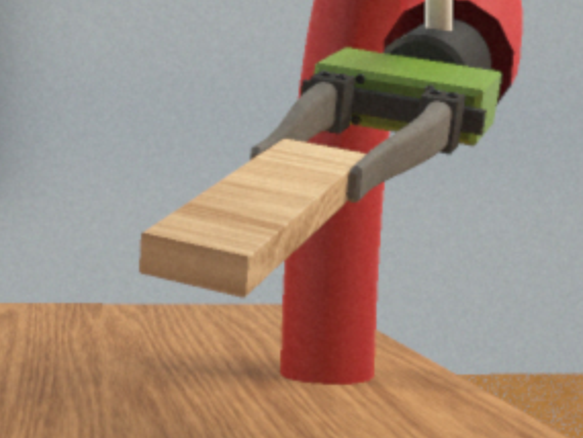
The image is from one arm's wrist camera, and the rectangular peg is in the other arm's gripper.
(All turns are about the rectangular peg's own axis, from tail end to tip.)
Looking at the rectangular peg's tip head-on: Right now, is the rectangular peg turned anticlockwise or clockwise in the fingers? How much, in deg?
0 deg
